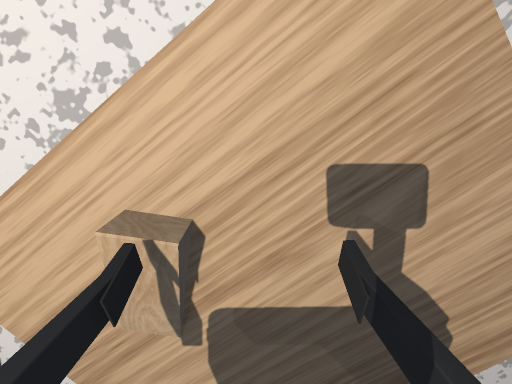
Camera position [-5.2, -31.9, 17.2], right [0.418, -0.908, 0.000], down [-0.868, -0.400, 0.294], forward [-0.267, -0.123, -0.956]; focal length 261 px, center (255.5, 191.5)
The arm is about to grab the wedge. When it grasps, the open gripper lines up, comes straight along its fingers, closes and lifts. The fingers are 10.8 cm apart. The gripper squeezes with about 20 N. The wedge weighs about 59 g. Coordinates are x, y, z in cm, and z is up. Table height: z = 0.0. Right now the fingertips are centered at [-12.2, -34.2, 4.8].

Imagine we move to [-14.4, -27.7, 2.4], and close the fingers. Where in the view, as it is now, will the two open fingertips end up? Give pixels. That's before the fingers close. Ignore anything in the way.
[45, 225] and [219, 223]

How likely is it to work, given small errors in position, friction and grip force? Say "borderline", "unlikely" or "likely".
likely

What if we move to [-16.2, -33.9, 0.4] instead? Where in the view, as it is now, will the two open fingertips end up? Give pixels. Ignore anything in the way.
[145, 266] and [291, 263]

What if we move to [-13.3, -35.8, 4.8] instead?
[161, 282] and [356, 279]

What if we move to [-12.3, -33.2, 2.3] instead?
[141, 230] and [314, 227]

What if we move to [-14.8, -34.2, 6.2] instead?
[112, 310] and [322, 307]
